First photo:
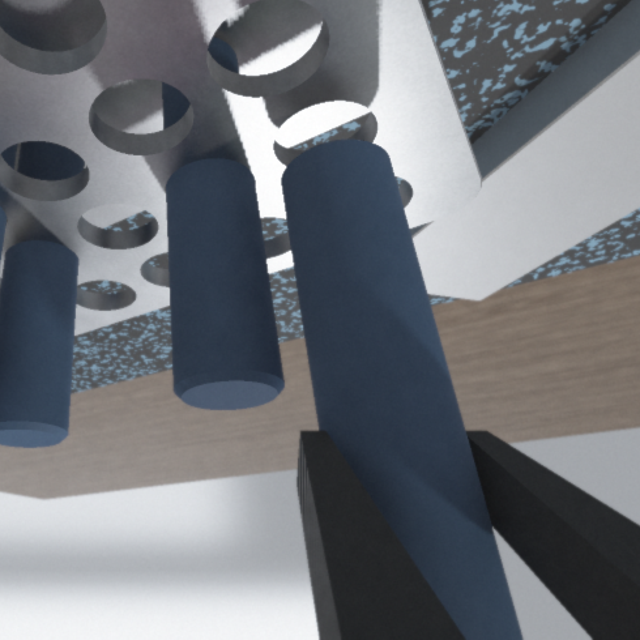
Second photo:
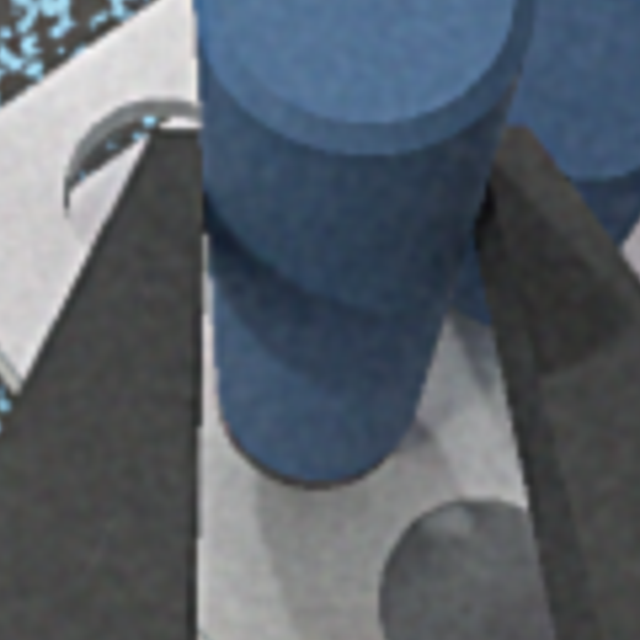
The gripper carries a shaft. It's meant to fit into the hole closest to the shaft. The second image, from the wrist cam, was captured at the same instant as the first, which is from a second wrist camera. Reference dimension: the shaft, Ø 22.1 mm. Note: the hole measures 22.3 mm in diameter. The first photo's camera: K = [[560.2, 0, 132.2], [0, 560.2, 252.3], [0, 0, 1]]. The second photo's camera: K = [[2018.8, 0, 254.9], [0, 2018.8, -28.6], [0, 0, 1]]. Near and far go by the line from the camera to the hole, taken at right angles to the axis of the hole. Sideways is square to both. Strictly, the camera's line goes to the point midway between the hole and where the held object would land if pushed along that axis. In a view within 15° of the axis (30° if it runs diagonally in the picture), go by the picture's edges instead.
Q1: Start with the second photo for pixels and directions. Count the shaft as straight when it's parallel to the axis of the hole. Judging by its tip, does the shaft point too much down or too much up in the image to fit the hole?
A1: down
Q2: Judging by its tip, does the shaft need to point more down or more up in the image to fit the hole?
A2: up
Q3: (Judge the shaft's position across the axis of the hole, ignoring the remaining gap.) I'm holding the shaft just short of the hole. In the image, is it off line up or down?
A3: down
